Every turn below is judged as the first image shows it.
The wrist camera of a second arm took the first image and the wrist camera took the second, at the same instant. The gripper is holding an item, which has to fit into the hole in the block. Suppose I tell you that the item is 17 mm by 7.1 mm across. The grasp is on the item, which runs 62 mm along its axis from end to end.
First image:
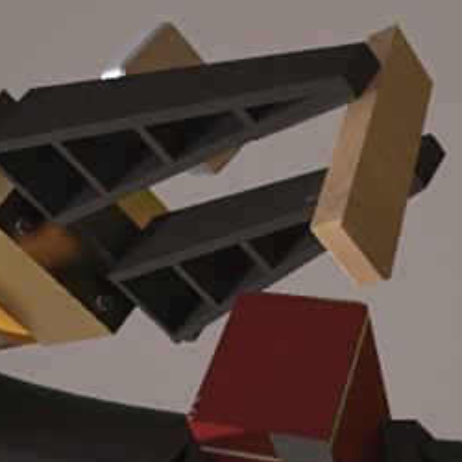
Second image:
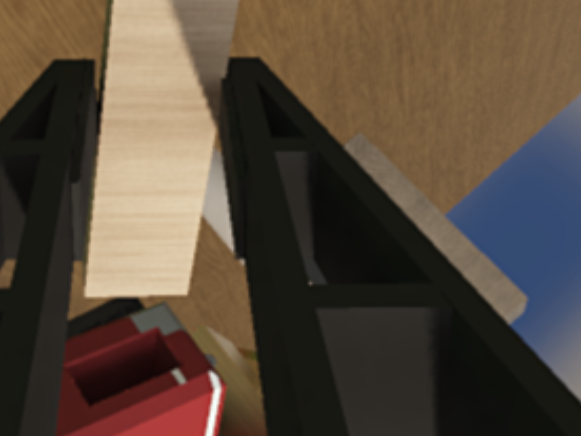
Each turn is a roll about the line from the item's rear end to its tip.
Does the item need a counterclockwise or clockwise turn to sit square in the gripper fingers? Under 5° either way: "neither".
counterclockwise
